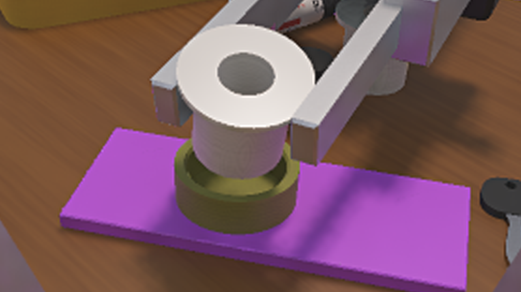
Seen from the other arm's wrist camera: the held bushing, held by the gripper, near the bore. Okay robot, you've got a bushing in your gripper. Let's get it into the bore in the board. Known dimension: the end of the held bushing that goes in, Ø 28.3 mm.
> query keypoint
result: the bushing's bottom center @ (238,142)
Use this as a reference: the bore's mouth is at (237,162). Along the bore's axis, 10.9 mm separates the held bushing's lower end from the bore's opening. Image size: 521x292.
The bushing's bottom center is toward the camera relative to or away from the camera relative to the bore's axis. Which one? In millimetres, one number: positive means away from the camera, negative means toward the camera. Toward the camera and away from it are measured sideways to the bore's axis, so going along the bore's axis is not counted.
-4.8
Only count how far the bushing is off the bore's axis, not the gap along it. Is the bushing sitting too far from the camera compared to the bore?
No
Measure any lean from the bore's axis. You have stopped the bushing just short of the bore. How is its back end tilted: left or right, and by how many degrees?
Right, 3°
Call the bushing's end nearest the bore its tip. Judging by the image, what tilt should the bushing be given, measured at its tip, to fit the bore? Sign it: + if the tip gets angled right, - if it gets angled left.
3°
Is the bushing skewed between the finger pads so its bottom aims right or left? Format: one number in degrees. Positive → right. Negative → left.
-12
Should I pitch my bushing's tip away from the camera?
No.
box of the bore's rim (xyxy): [187, 134, 287, 193]
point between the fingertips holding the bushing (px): (231,124)
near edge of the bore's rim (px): (236,193)
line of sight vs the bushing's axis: 41°
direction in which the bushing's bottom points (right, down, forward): [-0.10, 0.45, 0.89]
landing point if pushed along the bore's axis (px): (237,171)
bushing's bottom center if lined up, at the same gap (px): (238,133)
